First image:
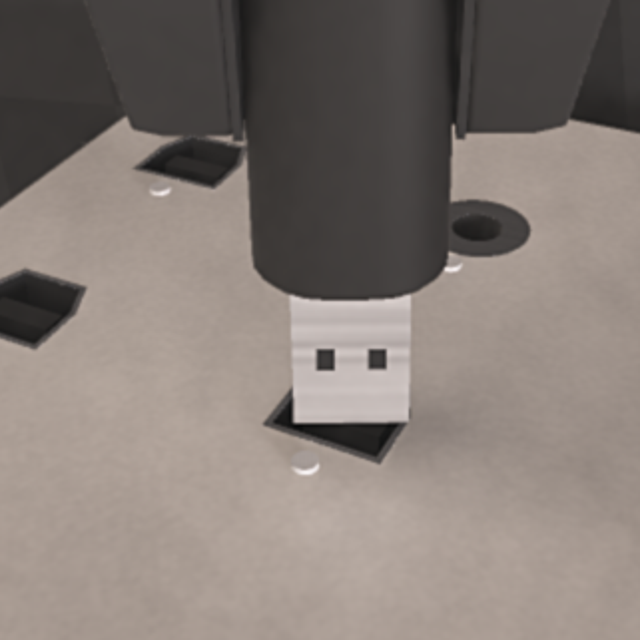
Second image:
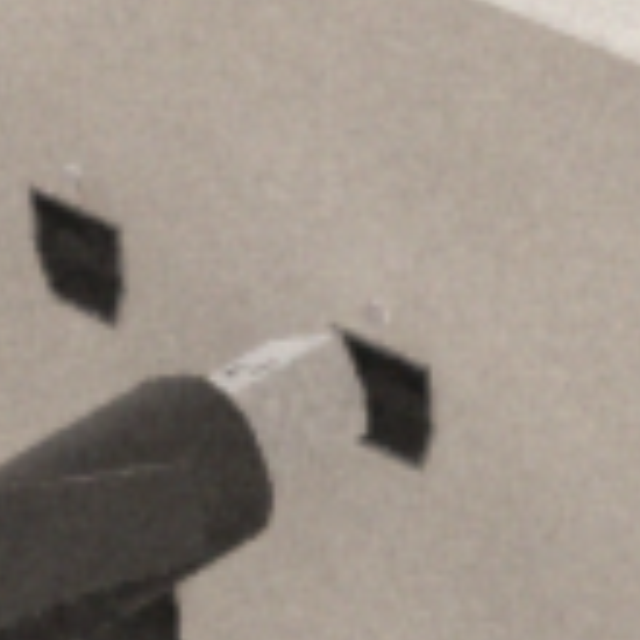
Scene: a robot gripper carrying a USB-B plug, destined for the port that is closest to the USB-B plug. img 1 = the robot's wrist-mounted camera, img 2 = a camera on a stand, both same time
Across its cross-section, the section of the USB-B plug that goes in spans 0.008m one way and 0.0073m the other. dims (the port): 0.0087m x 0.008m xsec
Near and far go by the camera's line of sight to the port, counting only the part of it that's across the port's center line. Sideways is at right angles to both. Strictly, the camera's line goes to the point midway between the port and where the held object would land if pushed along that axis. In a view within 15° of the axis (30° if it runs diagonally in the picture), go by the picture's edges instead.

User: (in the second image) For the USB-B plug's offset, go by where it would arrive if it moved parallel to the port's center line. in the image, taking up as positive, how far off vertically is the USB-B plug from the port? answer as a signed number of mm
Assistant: +3.0 mm
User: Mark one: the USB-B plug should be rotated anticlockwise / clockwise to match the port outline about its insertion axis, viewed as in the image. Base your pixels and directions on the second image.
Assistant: clockwise
